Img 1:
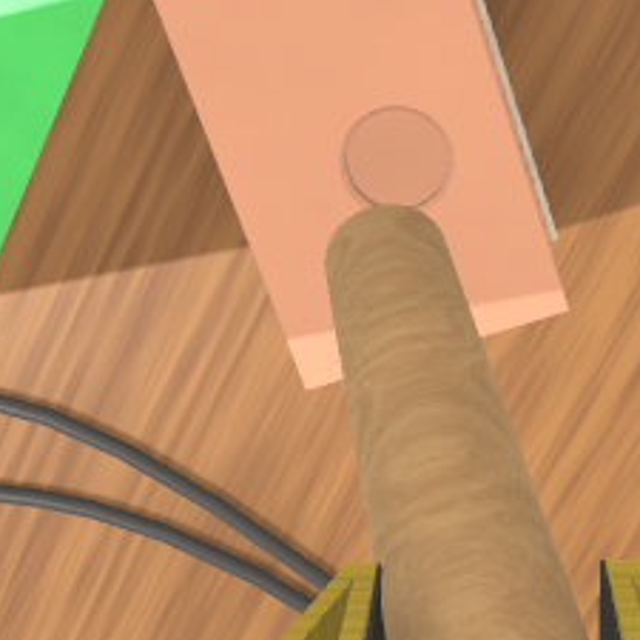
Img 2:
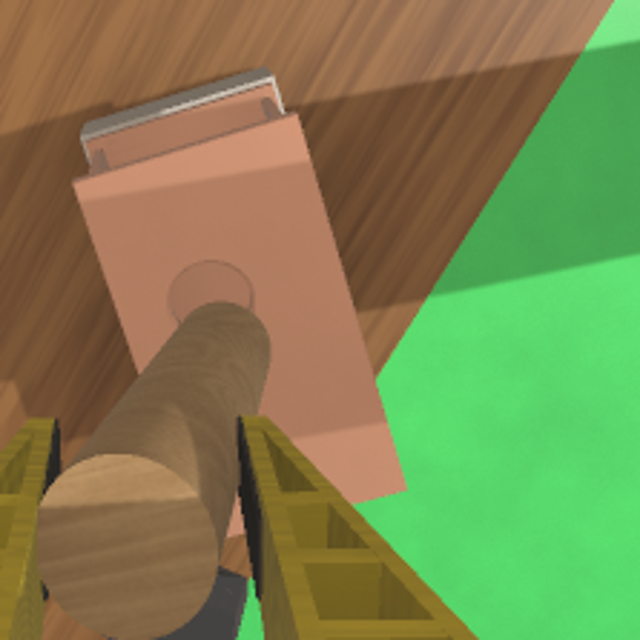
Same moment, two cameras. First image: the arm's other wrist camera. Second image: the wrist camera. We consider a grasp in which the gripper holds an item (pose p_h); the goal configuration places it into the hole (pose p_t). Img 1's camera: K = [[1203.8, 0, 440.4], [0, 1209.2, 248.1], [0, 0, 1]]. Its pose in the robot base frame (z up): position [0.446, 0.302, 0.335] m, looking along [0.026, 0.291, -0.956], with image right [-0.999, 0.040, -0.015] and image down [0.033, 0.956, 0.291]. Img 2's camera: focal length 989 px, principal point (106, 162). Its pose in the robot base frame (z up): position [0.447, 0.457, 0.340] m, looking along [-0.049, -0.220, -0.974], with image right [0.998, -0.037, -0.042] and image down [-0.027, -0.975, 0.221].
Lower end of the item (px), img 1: (386, 260)
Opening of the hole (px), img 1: (396, 162)
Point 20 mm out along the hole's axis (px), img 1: (391, 185)
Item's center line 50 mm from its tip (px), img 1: (430, 429)
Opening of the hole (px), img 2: (211, 302)
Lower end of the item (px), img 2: (222, 349)
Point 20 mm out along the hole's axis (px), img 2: (215, 330)
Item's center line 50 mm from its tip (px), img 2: (193, 408)
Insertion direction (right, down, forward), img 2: [0.04, -0.22, 0.97]
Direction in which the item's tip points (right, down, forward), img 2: [0.22, -0.02, 0.98]
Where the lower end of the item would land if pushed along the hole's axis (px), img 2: (210, 279)
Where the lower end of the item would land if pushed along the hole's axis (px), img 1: (399, 193)
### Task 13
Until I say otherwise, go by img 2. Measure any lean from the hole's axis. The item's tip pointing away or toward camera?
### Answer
away
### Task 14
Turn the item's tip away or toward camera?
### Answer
toward
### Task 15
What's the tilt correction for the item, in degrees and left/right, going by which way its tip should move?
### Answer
8° left
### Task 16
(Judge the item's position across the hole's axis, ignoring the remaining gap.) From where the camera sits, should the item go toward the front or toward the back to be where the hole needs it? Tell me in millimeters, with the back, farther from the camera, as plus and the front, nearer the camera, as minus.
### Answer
+6.7 mm
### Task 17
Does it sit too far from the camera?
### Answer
No.
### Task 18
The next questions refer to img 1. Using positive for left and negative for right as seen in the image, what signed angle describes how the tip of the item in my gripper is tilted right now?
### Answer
10°
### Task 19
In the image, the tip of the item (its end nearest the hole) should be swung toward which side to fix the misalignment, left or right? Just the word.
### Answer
right
